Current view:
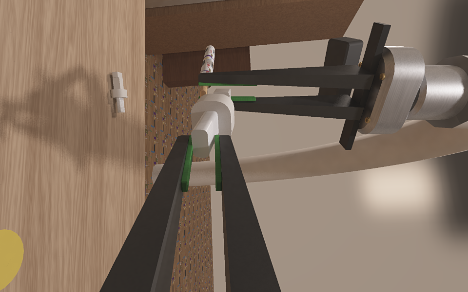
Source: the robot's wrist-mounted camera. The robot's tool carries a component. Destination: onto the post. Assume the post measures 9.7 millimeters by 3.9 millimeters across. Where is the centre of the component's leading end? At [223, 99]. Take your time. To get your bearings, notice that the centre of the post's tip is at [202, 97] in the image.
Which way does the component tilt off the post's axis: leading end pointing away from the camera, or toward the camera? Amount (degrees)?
Away, 4°

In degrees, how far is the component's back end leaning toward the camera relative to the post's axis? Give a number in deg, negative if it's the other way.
4

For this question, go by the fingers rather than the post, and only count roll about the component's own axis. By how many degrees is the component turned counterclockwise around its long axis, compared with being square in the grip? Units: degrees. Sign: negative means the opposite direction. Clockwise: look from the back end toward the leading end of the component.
3

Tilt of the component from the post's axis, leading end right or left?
Right

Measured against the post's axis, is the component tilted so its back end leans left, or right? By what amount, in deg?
Left, 10°

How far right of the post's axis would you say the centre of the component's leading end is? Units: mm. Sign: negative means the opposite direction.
14

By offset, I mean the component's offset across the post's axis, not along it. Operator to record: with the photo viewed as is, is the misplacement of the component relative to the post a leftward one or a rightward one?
Rightward

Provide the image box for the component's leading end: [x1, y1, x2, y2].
[215, 88, 231, 111]

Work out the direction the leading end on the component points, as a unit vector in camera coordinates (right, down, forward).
[0.12, -0.44, 0.89]

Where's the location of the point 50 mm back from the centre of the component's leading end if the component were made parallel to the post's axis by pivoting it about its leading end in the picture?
[224, 135]

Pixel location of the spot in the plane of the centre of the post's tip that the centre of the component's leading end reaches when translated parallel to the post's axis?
[223, 98]

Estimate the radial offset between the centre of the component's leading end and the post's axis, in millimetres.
14 mm
